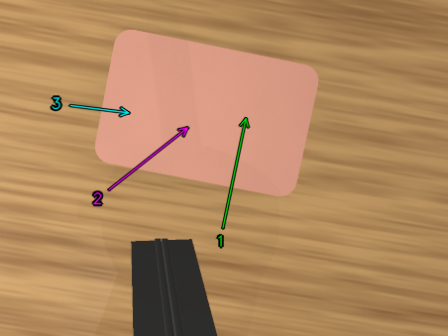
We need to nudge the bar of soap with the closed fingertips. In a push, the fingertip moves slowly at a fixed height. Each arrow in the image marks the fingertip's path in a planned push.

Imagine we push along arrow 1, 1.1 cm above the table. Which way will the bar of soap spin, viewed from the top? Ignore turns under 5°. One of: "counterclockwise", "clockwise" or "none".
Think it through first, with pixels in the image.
The push goes from (222, 228) to (245, 118).
In the image, it goes mostly up.
The center of mass is at (200, 118).
The push's line passes right of the center of mass.
Pushing up, right of the center of mass, turns it counterclockwise.
Answer: counterclockwise
